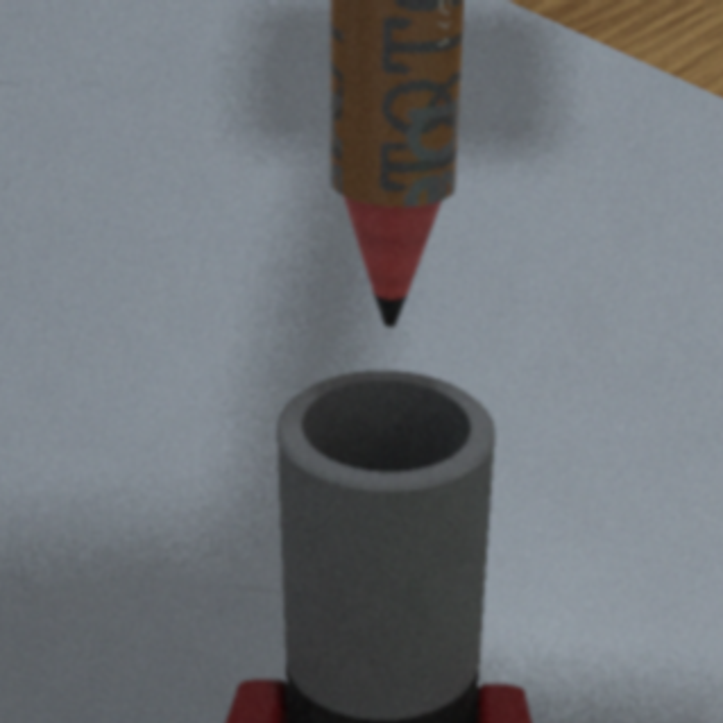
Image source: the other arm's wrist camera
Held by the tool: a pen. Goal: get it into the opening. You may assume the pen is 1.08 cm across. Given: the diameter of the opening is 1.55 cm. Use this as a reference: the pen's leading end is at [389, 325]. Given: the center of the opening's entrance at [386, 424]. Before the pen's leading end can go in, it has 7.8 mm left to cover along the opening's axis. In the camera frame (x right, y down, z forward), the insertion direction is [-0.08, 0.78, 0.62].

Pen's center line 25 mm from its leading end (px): [396, 44]
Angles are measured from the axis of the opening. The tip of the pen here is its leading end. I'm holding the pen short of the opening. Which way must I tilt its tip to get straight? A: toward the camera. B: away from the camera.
B
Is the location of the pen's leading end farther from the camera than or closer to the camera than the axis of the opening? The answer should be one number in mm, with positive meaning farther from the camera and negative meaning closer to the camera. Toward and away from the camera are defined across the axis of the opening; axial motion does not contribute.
4
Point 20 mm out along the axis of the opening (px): [389, 222]
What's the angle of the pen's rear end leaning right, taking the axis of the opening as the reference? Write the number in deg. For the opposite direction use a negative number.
0
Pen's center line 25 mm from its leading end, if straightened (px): [394, 51]
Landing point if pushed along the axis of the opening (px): [388, 398]
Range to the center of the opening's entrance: 14.0 cm
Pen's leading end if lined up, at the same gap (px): [388, 349]
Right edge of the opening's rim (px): [471, 426]
